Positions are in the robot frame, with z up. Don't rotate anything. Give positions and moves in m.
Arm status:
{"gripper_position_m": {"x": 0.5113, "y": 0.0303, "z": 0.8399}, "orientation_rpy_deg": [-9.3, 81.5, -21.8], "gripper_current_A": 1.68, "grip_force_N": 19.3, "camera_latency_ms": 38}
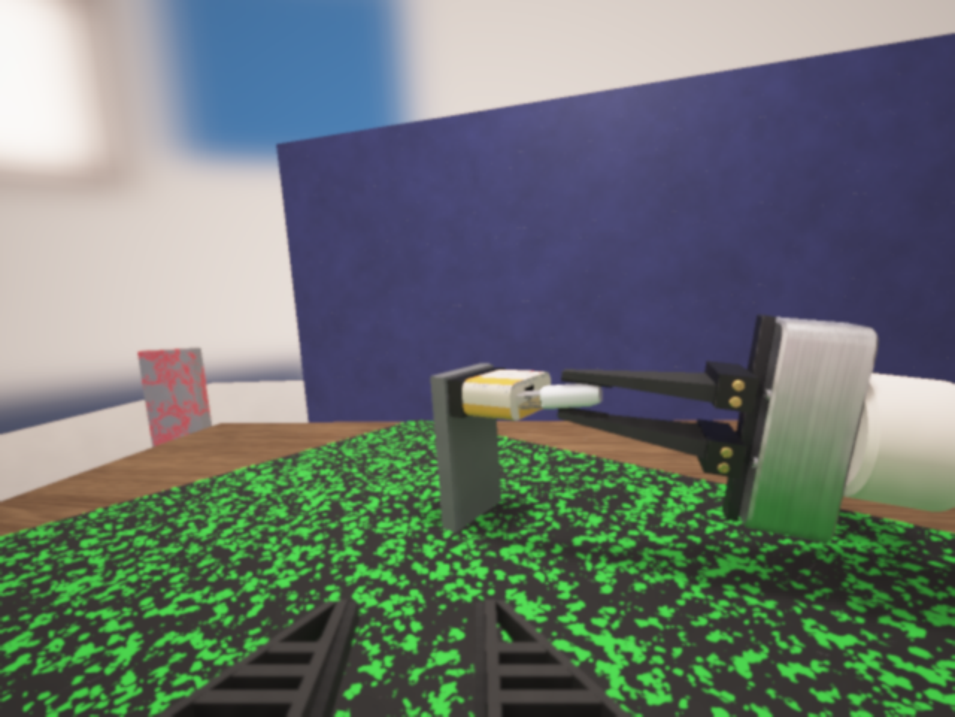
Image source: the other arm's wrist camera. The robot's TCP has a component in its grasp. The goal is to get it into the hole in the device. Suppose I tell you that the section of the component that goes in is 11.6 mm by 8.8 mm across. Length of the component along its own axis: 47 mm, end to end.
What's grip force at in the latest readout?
19.3 N
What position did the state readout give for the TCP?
{"x": 0.5113, "y": 0.0303, "z": 0.8399}
